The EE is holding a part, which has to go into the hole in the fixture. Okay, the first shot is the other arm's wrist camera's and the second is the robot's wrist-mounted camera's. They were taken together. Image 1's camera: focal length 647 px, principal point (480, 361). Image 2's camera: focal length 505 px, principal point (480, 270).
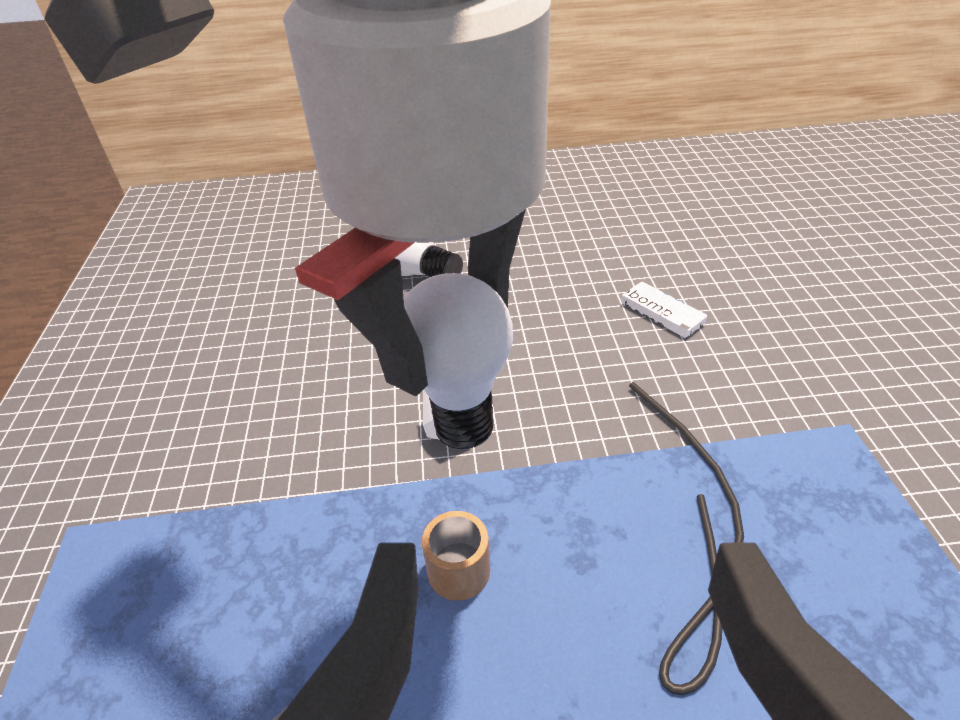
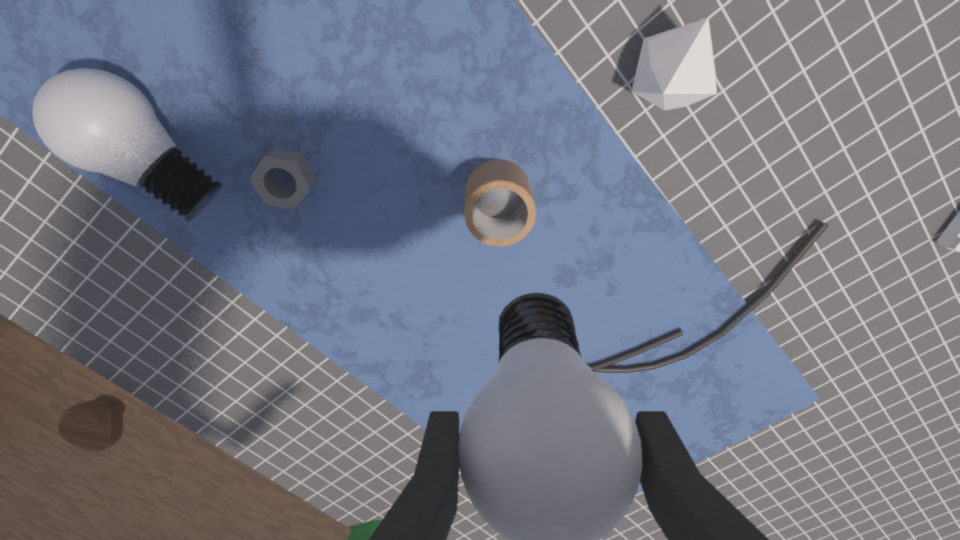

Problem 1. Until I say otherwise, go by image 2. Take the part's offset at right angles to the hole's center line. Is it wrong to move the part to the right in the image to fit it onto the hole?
Yes
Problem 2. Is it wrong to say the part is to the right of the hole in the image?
No
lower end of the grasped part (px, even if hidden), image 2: (535, 322)
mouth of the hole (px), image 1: (454, 538)
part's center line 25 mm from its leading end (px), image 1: (459, 387)
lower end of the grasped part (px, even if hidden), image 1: (464, 427)
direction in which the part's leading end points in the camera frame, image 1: [0.07, 0.71, 0.70]
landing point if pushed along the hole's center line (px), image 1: (473, 529)
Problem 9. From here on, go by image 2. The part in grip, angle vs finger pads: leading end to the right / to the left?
right
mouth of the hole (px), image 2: (500, 214)
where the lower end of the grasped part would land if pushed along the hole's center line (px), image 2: (519, 224)
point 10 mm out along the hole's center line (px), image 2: (500, 223)
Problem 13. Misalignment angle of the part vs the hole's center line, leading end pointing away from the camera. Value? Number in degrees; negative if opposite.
0
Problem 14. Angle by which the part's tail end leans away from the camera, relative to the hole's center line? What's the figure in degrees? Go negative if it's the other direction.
0
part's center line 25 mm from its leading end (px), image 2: (540, 370)
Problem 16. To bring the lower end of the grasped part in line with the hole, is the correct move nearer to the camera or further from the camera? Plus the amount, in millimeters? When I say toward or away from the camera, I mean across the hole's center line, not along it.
6 mm nearer
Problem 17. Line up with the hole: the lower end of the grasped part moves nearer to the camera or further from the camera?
nearer
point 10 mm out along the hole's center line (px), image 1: (453, 527)
